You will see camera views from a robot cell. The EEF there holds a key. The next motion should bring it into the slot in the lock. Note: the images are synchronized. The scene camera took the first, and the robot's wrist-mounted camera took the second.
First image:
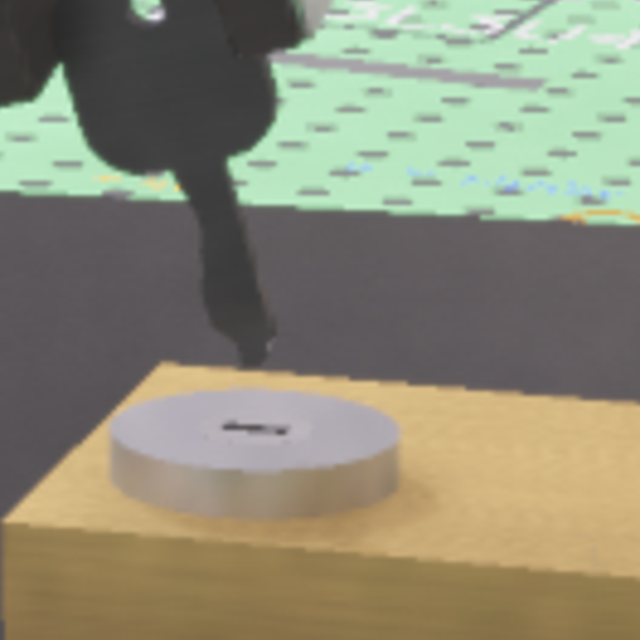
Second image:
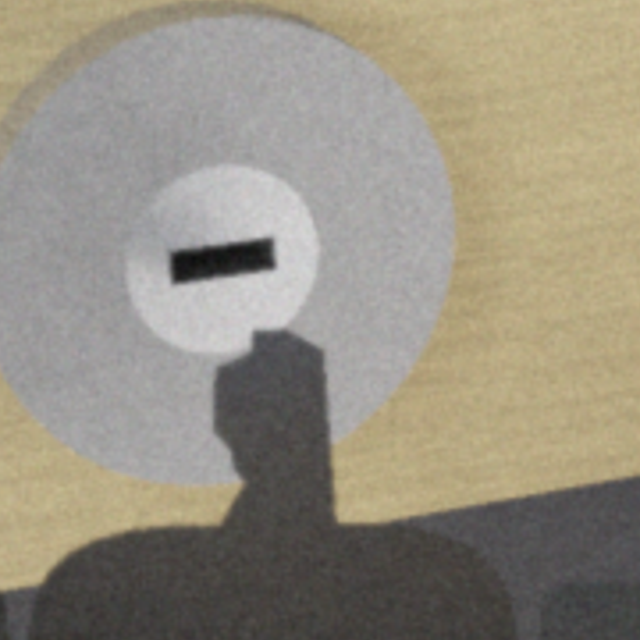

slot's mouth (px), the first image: [255, 429]
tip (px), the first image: [254, 364]
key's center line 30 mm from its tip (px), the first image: [174, 95]
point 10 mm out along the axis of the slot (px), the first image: [255, 338]
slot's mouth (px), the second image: [222, 260]
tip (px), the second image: [268, 342]
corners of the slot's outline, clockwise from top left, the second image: [167, 251], [275, 235], [276, 270], [170, 286]
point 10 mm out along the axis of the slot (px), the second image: [266, 314]
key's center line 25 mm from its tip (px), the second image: [271, 575]
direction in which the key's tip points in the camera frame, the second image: [0.02, -0.42, 0.91]
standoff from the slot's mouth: 7.8 mm
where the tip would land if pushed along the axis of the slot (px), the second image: [234, 299]
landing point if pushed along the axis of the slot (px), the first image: [254, 436]

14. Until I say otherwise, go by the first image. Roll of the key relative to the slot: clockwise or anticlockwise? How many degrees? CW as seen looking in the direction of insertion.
clockwise, 1.8 degrees

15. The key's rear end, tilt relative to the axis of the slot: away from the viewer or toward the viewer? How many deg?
away, 0.1 degrees

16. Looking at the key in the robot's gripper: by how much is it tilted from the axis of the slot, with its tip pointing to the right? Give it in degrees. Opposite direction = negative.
16.4

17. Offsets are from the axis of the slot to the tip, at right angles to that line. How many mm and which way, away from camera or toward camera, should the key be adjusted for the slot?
2.8 mm away from the camera.

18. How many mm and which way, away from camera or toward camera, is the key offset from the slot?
2.8 mm toward the camera.

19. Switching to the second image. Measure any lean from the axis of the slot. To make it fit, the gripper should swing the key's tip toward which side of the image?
Left

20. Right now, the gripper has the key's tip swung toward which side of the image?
Right

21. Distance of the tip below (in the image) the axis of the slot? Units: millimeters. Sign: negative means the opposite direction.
2.7

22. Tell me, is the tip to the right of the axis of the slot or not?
yes

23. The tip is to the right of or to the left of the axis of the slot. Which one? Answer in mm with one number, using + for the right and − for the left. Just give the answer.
0.8
